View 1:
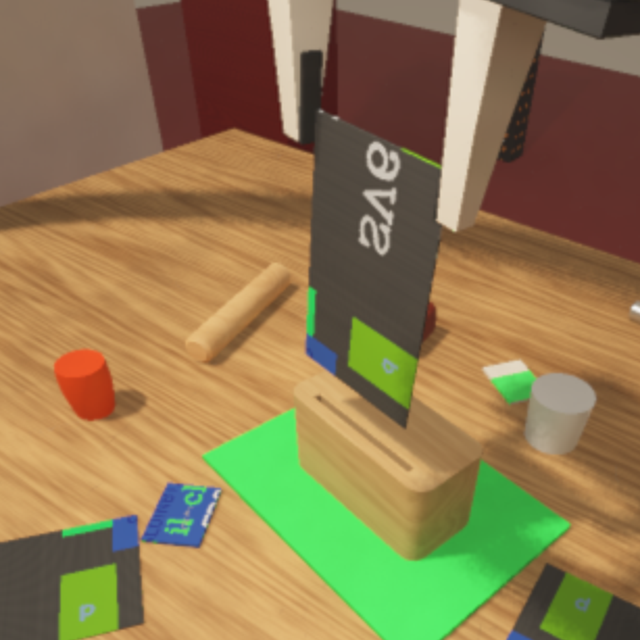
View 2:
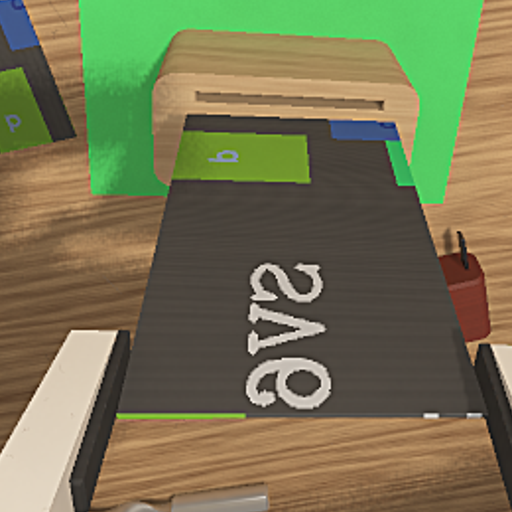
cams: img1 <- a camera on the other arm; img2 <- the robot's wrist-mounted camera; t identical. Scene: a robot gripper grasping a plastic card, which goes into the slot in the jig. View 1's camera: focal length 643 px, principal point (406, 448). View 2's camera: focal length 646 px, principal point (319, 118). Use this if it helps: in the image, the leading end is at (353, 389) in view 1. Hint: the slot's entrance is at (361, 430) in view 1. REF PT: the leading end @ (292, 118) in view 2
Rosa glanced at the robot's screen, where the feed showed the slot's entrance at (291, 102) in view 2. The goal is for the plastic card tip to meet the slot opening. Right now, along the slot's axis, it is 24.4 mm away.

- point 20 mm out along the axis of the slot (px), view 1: (362, 390)
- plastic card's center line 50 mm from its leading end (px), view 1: (366, 260)
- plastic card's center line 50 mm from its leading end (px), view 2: (298, 248)
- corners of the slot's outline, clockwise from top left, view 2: (195, 92), (384, 101), (382, 111), (195, 102)
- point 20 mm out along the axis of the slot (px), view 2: (295, 132)
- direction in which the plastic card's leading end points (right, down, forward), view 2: [-0.06, -0.50, 0.86]
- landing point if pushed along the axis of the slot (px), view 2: (287, 83)
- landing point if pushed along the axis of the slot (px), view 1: (352, 438)

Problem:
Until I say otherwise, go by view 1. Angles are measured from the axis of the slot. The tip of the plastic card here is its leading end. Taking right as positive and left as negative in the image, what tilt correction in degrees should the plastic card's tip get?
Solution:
5°

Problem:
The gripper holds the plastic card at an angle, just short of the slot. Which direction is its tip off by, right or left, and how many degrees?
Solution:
Left, 5 degrees

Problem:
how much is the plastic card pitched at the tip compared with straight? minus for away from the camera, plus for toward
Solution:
+2°

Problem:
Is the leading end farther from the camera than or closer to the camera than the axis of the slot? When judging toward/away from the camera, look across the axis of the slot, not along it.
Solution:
closer

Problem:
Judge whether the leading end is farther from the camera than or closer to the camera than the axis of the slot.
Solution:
closer
